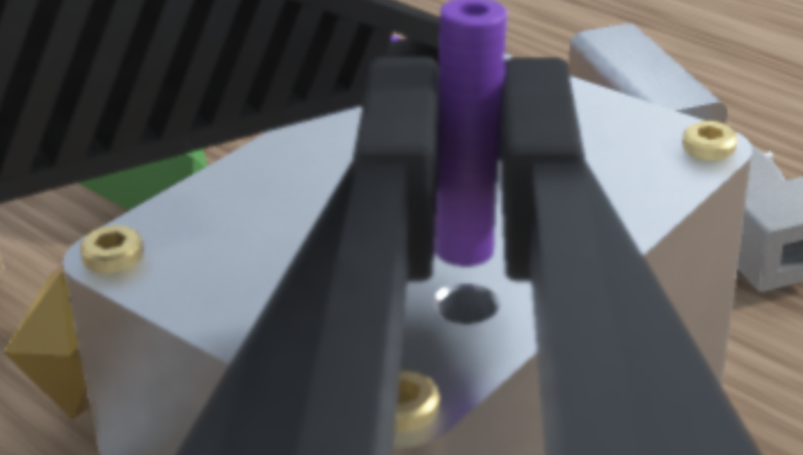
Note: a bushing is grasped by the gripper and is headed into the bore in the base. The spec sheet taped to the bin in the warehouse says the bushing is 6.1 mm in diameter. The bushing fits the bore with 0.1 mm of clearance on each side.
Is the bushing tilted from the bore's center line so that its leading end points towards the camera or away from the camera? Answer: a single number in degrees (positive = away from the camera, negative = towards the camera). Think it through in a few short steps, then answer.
If it were straight, the bushing would be seen about 55° from end-on
It's seen about 56° from end-on
Its tail end leans 56 - 55 = 1° away from the camera, so its leading end points towards the camera
Final answer: -1
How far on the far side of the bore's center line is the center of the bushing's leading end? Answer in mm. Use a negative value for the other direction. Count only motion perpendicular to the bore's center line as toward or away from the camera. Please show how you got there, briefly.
Leading end at (464, 249), bore at (466, 303)
Gap along the axis ≈ 9.3 mm
Pushed straight in, it lands at (464, 322)
Its miss has a component of 19.1 px towards the camera
Scale that way ≈ 5.82 px/mm
Offset = 19.1 / 5.82 = 3.3 mm
Final answer: -3.3
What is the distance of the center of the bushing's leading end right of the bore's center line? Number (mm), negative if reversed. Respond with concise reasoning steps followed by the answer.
Leading end at (464, 249), bore at (466, 303)
Gap along the axis ≈ 9.3 mm
Pushed straight in, it lands at (464, 322)
Its miss has a component of 2.3 px left
Scale that way ≈ 9.42 px/mm
Offset = 2.3 / 9.42 = 0.2 mm
Final answer: -0.2
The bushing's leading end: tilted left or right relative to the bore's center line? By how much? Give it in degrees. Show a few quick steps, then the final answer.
Leading end at (464, 249)
20 mm back along its center line: (471, 73)
If it were straight, that would be at (464, 75)
The difference has a component of 7.3 px right
At about 10.65 px/mm, that's 7.3 / 10.65 = 0.7 mm
Its tail end leans asin(0.7 / 20) = 2° that way, so its leading end points left
Final answer: 2° left
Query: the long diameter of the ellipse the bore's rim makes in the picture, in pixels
59
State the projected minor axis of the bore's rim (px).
36
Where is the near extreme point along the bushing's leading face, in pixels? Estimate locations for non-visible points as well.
(464, 267)
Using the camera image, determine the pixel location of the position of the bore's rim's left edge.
(437, 303)
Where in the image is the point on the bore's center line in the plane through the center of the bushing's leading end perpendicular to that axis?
(466, 231)
